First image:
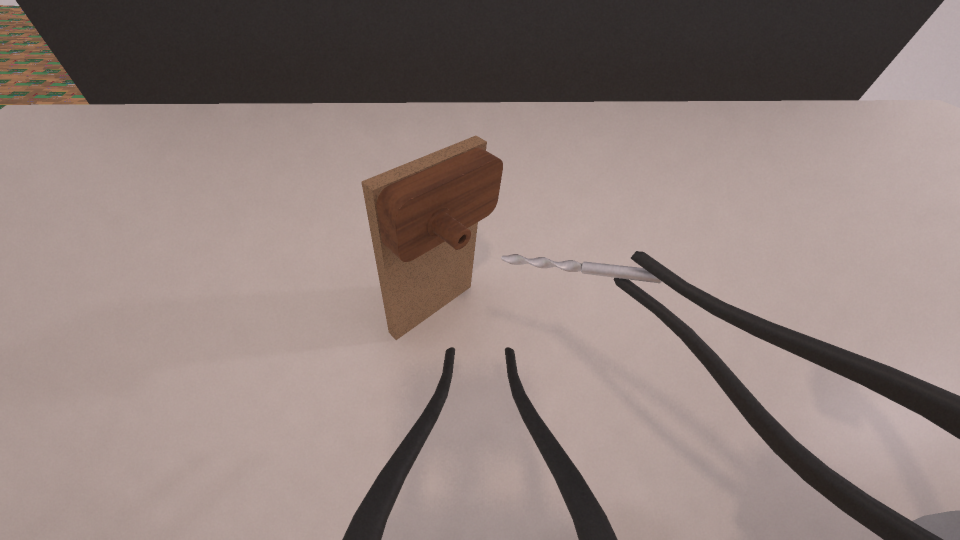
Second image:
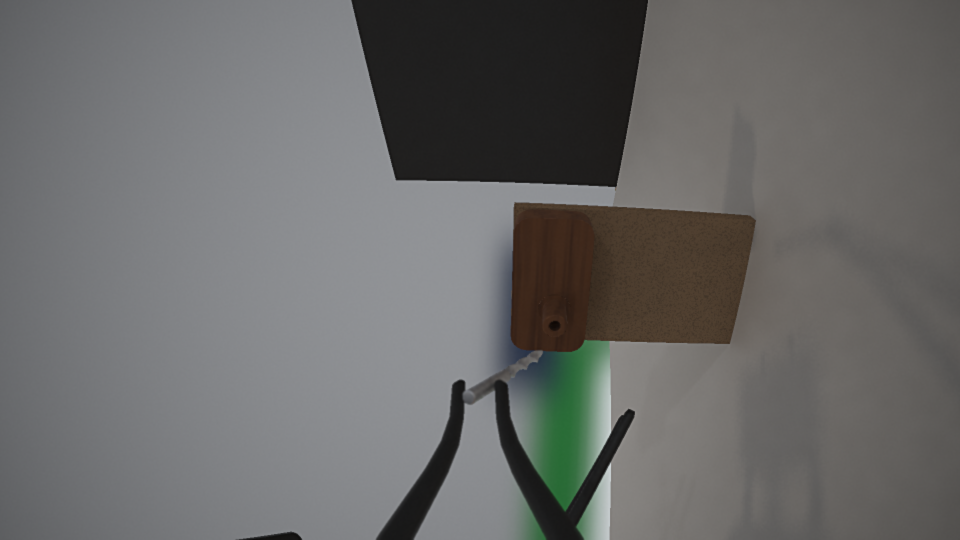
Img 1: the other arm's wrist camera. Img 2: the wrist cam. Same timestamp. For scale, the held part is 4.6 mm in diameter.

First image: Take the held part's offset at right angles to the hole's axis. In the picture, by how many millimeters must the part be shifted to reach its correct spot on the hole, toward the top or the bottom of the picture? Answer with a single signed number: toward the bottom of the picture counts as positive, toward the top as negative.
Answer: +4.4 mm
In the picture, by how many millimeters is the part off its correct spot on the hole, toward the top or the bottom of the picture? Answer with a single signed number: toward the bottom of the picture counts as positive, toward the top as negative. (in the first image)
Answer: -4.4 mm
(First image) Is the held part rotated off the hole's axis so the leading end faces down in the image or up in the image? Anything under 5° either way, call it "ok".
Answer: down
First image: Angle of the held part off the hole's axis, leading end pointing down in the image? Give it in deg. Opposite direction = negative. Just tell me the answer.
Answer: +26
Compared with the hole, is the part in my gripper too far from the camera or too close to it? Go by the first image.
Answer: It's too close to the camera.
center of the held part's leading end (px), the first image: (503, 257)
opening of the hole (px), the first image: (462, 240)
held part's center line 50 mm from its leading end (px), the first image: (632, 273)
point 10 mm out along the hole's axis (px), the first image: (478, 251)
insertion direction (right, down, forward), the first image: [-0.71, -0.56, 0.42]
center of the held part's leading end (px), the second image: (538, 354)
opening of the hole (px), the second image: (554, 326)
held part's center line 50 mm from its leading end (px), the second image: (482, 389)
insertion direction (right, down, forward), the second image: [0.11, -0.39, 0.91]
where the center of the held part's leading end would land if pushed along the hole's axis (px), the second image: (539, 325)
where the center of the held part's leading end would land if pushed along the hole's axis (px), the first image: (463, 228)
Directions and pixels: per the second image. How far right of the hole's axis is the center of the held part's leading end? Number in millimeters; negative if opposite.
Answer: -6.8
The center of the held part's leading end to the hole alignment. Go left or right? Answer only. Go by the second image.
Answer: right
